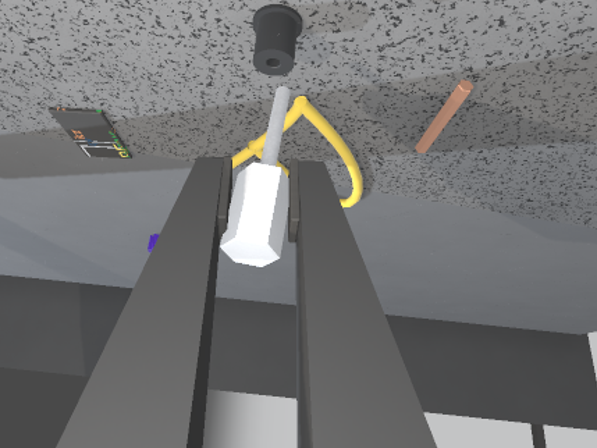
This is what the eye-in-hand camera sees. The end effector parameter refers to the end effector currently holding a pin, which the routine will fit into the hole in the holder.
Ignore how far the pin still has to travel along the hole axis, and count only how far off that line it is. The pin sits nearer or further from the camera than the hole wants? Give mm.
Nearer, 6 mm.
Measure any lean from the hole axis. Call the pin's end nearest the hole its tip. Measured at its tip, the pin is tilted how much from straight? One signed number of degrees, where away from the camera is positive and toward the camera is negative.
+11°
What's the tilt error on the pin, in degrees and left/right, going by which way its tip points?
5° right
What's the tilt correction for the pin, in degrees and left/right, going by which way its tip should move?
5° left
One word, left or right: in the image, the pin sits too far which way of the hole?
right
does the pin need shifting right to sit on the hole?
no
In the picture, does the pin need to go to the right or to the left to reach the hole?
It needs to go to the left.
